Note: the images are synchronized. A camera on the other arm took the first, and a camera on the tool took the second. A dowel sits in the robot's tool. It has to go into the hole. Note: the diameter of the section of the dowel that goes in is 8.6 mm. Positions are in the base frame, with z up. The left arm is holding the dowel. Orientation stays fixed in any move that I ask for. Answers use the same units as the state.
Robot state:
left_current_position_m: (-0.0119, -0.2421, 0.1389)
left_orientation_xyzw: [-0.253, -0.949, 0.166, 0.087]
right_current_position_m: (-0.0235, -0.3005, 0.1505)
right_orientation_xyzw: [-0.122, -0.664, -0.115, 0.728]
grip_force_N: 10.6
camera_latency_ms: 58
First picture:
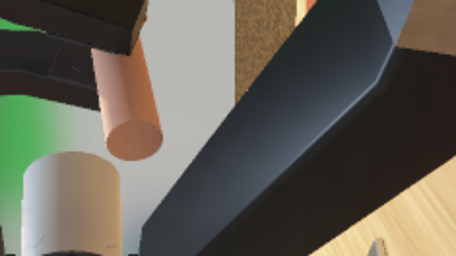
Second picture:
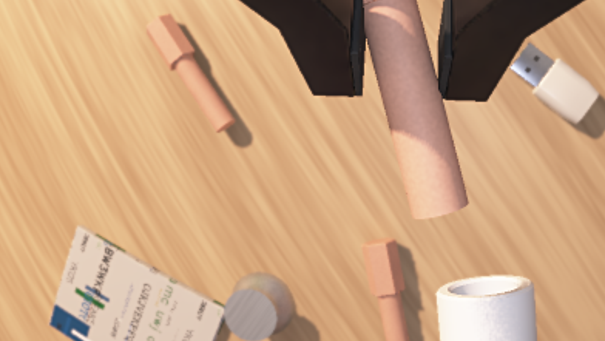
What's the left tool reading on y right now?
-0.2421 m
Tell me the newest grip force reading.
10.6 N
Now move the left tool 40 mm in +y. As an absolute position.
(-0.0119, -0.2021, 0.1389)
